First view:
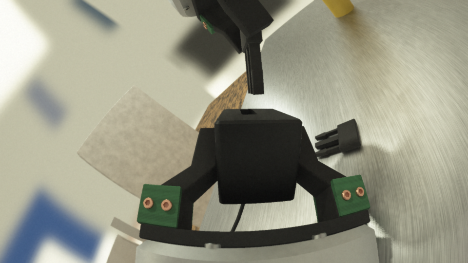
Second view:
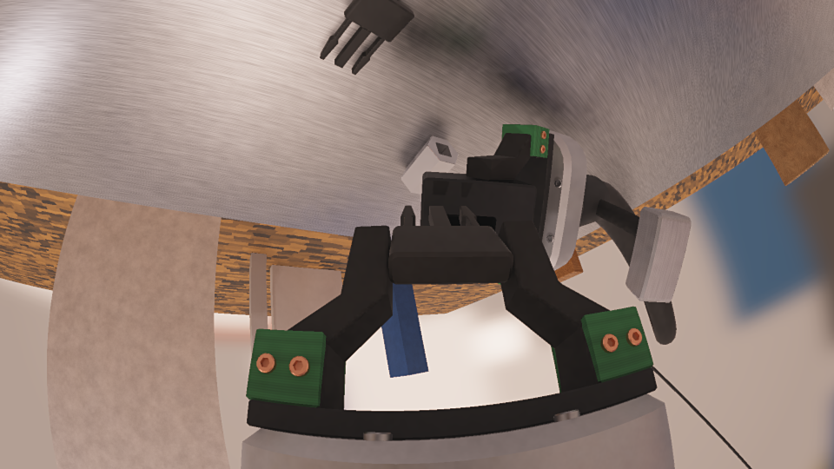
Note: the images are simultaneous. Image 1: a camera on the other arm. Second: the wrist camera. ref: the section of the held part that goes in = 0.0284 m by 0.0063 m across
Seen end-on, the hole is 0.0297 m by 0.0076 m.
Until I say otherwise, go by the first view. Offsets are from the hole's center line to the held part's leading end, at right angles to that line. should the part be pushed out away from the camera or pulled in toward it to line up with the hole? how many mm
pulled in toward the camera, 14.4 mm
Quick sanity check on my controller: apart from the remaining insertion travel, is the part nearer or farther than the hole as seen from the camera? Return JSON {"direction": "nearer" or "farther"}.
{"direction": "farther"}
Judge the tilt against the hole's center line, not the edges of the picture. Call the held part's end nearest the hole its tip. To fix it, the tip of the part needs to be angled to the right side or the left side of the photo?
It needs to be angled to the left side.
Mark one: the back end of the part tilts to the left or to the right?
left
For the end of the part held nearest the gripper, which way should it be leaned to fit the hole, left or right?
right
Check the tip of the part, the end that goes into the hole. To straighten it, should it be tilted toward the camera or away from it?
Toward the camera
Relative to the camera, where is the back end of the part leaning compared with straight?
Toward the camera
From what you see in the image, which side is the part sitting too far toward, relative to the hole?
The right
